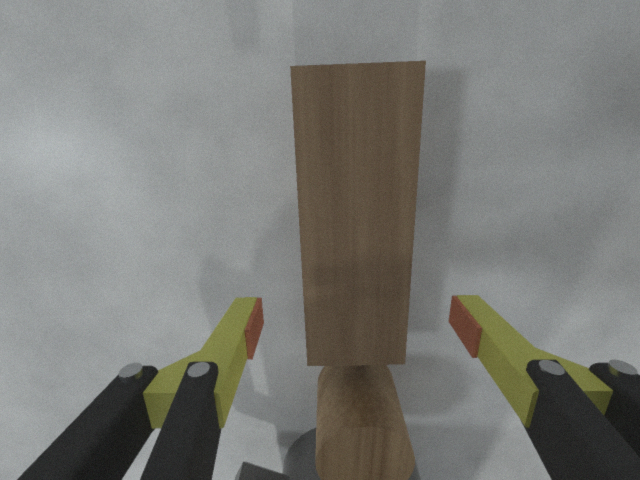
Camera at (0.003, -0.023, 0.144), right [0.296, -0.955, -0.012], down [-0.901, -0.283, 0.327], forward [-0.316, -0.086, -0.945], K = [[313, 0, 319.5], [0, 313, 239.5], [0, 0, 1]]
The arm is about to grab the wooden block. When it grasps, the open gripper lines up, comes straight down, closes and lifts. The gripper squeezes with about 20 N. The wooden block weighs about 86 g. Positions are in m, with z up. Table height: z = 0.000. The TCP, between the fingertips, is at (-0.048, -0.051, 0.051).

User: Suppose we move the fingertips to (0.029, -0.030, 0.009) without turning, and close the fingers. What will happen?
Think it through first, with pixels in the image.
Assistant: Open fingertips: (278, 69) and (444, 65)
Their height above the table: 0.009 m
Way in: clear.
The fingers overlap it by 0.016 m from their tips.
Width at the pads: 0.045 m
Once gripped, the pads press on it head-on.
Weight: about 86 g
Center of mass: (353, 229), 0.061 m horizontally from the middle of where it's gripped
The pads can hold that.
Answer: It's held firmly, and lifts cleanly.
